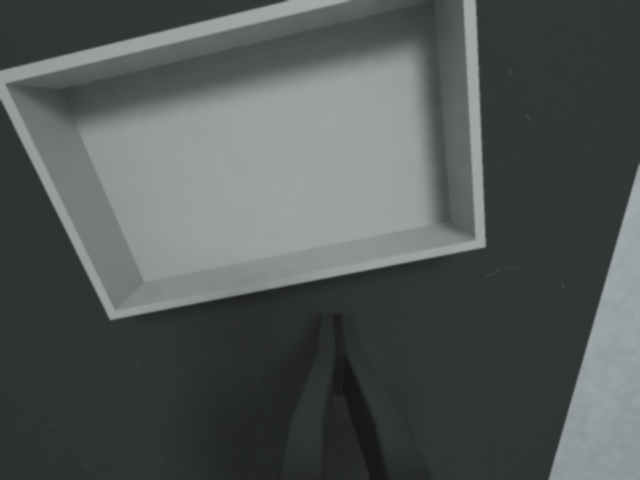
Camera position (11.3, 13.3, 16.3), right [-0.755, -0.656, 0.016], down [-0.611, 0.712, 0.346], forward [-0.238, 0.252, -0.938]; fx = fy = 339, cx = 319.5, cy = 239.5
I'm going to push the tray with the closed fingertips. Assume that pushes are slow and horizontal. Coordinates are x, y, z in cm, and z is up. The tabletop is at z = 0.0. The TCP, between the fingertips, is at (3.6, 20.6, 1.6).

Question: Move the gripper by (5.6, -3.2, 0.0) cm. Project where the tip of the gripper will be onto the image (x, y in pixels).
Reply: (291, 220)

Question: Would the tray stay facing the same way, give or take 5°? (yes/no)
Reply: yes

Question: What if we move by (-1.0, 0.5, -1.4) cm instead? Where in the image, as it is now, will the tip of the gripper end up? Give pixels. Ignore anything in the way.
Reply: (341, 333)

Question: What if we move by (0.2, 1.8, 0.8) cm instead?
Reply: (309, 363)
